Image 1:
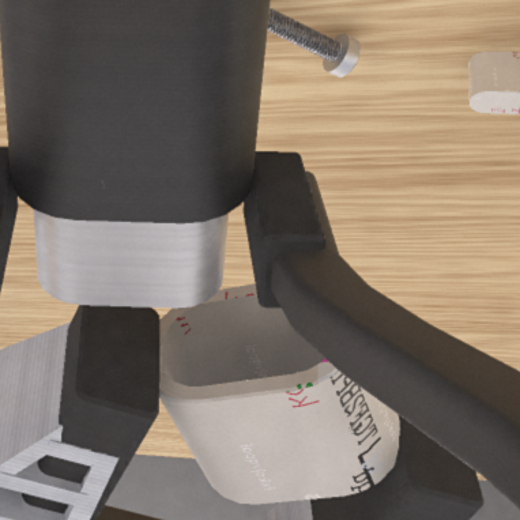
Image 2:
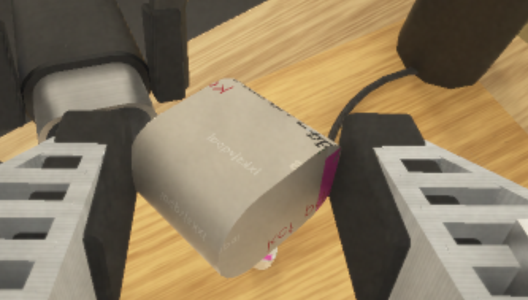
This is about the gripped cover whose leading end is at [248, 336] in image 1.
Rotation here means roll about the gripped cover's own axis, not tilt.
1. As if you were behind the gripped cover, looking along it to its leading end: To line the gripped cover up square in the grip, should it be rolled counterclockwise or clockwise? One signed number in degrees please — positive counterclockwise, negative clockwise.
-3.8

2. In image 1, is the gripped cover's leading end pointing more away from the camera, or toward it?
Toward

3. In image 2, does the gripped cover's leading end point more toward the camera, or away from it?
Away

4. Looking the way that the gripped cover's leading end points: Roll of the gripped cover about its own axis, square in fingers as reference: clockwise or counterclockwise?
Counterclockwise

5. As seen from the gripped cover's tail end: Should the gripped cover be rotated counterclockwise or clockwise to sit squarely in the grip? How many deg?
3.8° clockwise
